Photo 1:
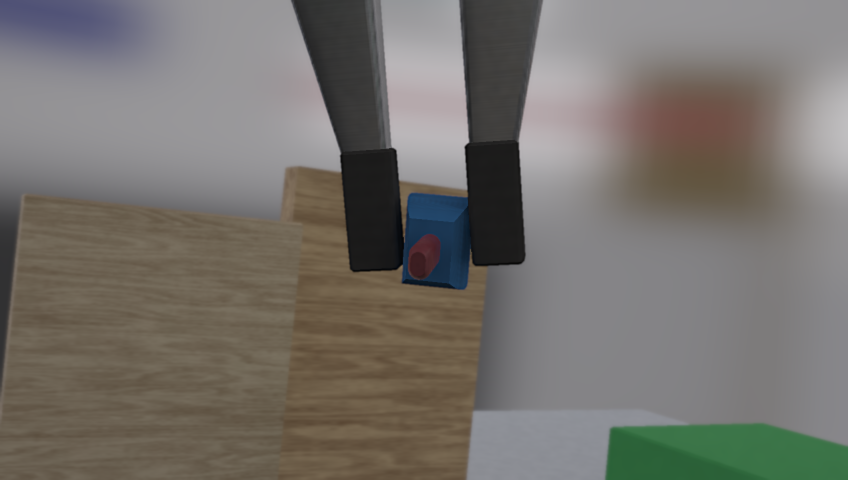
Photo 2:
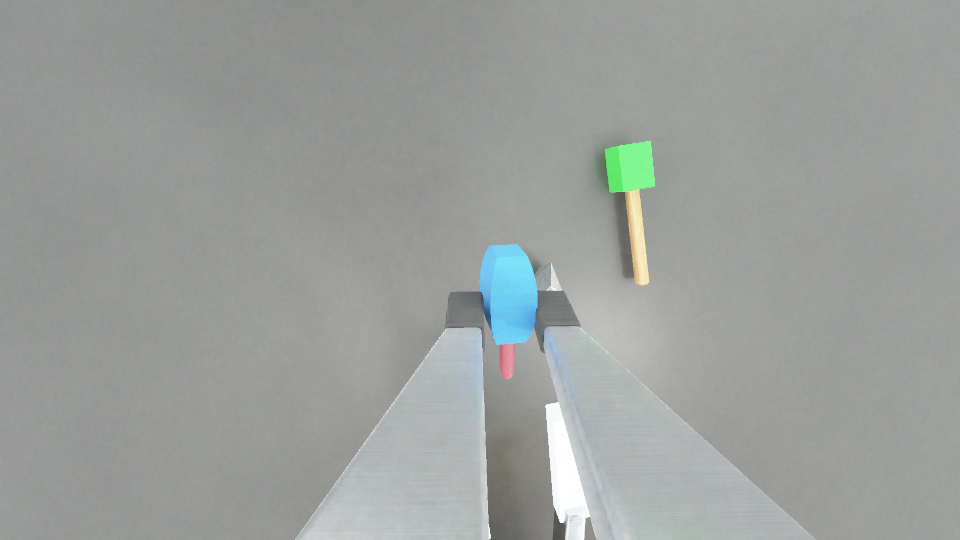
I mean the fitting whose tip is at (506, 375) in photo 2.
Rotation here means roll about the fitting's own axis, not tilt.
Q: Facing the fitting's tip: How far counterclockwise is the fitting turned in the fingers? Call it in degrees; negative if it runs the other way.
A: -9
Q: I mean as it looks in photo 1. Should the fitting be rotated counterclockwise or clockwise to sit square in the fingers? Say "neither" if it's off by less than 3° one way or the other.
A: counterclockwise
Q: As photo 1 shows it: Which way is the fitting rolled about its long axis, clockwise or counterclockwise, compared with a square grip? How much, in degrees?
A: clockwise, 9°
